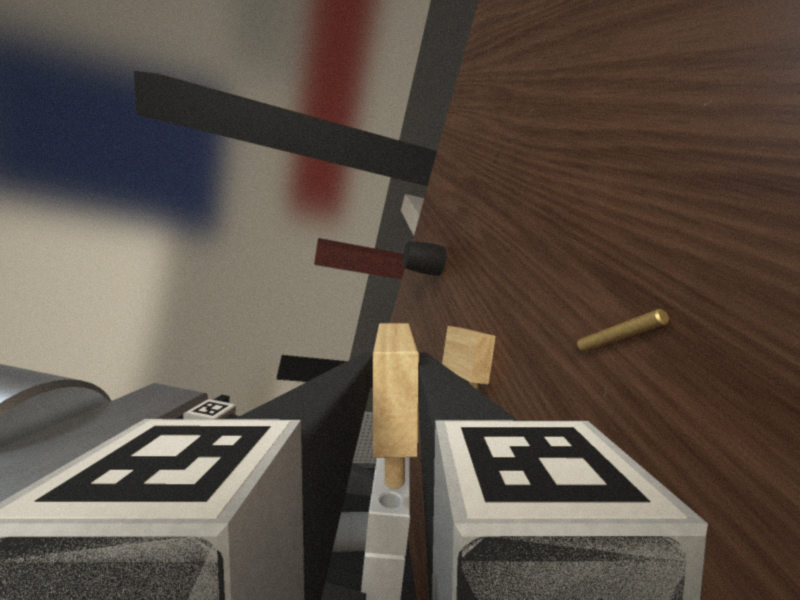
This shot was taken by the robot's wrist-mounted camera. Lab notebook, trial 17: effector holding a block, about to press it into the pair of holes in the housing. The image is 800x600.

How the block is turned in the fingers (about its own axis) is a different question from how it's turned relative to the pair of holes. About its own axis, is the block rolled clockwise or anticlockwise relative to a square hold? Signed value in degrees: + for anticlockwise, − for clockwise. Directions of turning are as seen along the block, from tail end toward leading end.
3
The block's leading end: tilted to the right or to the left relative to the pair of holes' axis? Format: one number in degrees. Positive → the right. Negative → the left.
5
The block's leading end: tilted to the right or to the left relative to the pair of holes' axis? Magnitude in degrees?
right, 5 degrees
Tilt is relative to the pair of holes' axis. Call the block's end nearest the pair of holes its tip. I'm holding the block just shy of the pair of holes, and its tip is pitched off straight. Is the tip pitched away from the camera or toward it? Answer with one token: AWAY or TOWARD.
TOWARD
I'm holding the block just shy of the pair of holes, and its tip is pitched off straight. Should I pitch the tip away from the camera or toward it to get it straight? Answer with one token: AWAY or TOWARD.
AWAY
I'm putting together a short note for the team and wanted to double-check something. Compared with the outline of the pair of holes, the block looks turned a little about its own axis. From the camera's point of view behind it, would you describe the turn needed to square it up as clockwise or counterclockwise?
Clockwise
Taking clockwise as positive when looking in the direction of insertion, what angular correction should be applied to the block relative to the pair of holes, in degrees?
3°
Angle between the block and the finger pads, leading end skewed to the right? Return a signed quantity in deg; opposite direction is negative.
0
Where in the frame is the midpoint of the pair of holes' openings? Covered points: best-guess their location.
(393, 464)
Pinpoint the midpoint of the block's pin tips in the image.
(394, 454)
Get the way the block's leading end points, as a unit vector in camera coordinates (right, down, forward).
[-0.01, 1.00, 0.09]
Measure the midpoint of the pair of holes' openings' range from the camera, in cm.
14.7 cm
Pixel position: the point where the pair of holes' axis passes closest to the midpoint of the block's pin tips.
(394, 454)
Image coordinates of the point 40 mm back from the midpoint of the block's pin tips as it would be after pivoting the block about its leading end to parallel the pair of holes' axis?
(405, 351)
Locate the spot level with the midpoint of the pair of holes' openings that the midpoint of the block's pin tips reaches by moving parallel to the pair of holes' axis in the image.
(393, 464)
